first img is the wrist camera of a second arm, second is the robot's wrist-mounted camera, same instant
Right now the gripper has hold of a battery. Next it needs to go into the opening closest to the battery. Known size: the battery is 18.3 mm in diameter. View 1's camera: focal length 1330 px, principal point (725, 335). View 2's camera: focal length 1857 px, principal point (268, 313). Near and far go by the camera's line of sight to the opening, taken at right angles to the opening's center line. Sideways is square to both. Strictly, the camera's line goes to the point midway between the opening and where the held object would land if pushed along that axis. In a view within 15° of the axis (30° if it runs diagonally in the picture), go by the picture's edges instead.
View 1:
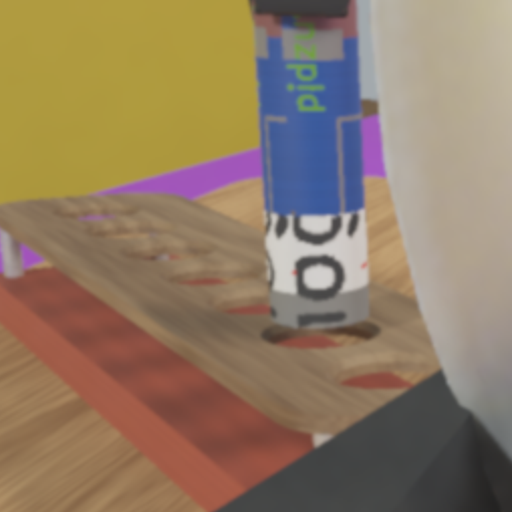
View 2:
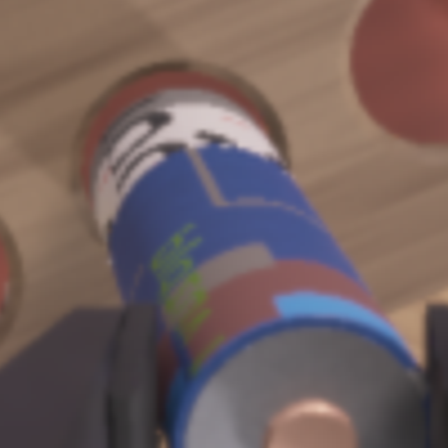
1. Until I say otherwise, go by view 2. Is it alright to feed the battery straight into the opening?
Yes. It's lined up and straight, so guide it straight in.
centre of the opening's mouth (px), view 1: (321, 332)
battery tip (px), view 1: (320, 317)
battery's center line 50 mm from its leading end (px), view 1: (307, 53)
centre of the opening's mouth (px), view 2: (180, 169)
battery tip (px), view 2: (181, 178)
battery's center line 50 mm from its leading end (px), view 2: (268, 361)
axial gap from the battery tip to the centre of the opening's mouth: 3.0 mm
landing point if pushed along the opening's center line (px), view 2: (177, 170)
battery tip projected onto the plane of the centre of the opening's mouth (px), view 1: (321, 331)
